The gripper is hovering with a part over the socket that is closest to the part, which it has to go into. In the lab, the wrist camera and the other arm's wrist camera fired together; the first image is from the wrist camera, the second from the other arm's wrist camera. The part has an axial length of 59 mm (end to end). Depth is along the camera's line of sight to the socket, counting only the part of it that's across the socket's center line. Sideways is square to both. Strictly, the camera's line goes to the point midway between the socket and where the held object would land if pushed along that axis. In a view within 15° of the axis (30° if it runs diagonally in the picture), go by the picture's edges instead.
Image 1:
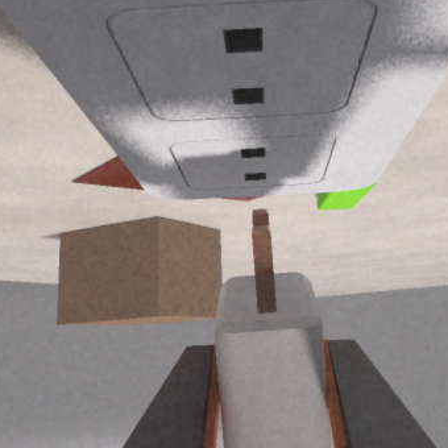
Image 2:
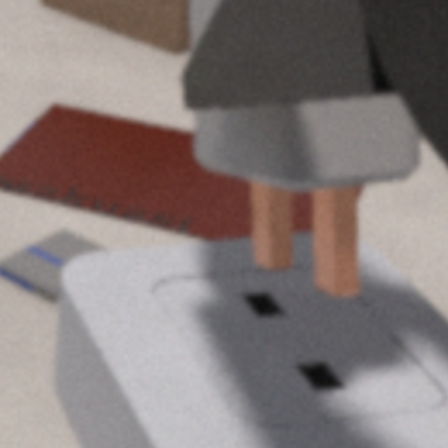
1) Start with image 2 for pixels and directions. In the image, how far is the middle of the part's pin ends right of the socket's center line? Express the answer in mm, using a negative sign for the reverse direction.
0.3
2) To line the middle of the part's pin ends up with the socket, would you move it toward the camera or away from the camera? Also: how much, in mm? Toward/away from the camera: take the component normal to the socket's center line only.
2.1 mm away
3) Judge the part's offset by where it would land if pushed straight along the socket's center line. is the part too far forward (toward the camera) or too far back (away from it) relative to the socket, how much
too far forward, 2.1 mm
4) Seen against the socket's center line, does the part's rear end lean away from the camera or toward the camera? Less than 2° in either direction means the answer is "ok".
away
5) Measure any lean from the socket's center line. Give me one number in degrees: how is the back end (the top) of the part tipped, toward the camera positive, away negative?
-17°
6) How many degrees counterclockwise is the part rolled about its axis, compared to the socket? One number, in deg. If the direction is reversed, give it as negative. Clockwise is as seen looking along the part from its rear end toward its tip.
0
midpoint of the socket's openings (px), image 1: (254, 165)
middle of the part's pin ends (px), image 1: (260, 218)
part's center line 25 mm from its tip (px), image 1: (268, 325)
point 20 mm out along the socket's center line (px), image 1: (258, 250)
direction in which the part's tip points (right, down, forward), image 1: [-0.07, -1.00, -0.05]
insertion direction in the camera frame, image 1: [-0.05, -0.95, 0.30]
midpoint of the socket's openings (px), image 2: (290, 339)
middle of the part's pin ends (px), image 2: (303, 279)
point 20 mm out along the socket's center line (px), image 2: (309, 237)
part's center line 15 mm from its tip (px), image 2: (301, 188)
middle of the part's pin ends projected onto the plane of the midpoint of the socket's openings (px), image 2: (291, 345)
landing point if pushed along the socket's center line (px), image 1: (257, 163)
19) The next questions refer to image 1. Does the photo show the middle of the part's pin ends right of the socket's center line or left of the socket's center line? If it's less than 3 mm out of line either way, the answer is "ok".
ok
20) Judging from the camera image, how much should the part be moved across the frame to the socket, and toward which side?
0.8 mm toward the left
